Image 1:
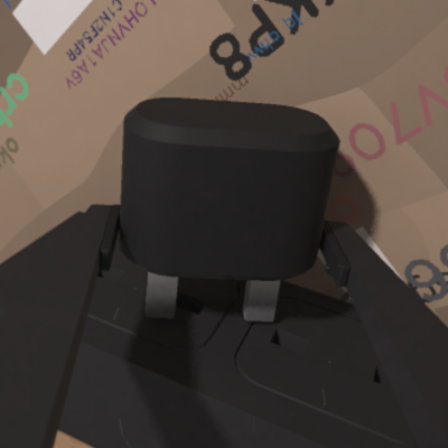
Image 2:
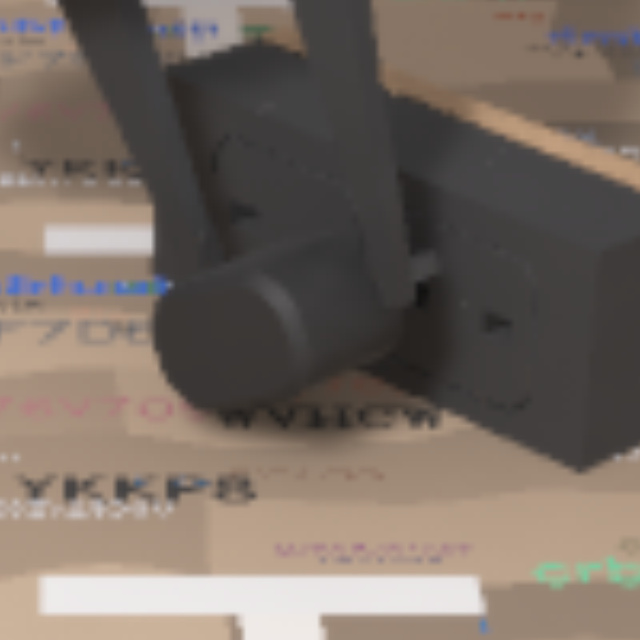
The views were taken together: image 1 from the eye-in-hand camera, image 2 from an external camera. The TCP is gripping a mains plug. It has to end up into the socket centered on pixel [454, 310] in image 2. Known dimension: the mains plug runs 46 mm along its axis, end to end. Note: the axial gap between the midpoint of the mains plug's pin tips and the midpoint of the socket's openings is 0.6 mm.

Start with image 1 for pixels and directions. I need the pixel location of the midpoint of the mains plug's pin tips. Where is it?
[209, 315]

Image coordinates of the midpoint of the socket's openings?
[146, 287]

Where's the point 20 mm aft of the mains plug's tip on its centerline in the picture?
[218, 236]

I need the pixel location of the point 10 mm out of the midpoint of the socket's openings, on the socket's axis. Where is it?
[150, 251]

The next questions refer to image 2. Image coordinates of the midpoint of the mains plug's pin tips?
[388, 270]

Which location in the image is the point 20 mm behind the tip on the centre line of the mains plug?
[318, 302]

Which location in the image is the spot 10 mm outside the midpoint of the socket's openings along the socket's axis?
[418, 324]

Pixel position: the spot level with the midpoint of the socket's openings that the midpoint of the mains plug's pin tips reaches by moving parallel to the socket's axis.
[390, 269]

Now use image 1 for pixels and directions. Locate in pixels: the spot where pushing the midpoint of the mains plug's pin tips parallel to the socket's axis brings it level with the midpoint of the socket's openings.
[208, 317]

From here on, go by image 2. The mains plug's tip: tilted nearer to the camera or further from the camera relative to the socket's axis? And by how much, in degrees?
1° further

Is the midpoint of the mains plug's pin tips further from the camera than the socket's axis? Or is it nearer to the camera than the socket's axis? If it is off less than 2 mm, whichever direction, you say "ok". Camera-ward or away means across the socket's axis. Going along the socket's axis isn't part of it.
Further

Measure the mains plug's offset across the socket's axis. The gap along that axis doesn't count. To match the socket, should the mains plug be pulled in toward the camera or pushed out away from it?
Pulled in

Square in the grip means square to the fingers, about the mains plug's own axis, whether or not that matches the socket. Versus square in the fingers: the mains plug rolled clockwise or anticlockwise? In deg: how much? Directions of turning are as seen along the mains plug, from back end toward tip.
3° anticlockwise

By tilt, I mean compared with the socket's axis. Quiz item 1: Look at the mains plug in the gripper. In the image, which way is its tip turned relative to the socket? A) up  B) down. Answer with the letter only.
A

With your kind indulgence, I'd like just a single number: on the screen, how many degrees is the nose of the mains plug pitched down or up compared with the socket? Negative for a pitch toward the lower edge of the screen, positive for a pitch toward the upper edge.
+3°

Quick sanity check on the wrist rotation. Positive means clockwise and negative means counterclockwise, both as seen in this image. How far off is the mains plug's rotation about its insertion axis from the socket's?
-27°

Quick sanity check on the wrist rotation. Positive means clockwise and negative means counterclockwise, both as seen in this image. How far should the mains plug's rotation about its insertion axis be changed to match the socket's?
27°

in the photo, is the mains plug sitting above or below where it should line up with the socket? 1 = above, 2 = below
1

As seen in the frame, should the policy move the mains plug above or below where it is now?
Below
